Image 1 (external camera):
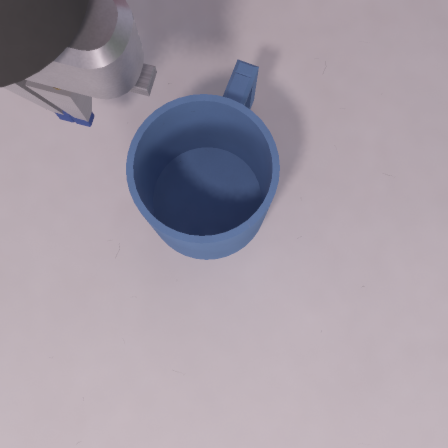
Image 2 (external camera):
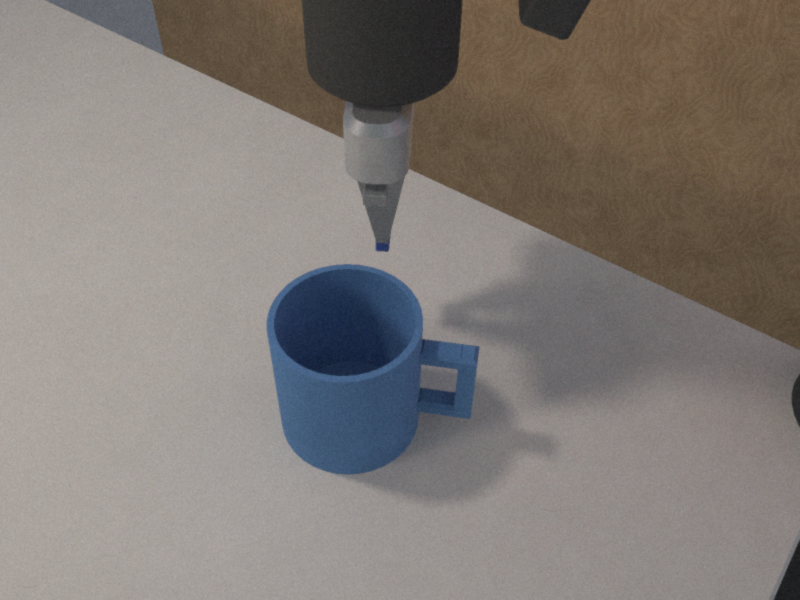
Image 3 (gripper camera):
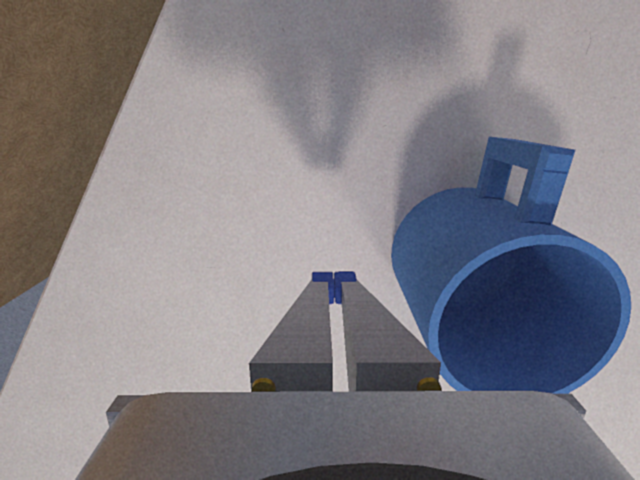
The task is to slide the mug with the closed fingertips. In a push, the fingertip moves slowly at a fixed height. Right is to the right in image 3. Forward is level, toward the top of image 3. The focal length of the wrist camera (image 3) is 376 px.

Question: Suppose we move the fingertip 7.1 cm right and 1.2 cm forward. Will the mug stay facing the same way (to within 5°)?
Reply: No.

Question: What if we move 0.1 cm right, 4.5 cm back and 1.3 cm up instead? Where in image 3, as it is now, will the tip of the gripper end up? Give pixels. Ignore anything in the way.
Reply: (334, 393)

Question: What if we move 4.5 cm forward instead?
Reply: (335, 165)

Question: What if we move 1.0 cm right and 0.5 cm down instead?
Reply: (357, 273)

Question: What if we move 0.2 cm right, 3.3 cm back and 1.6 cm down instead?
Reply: (336, 327)
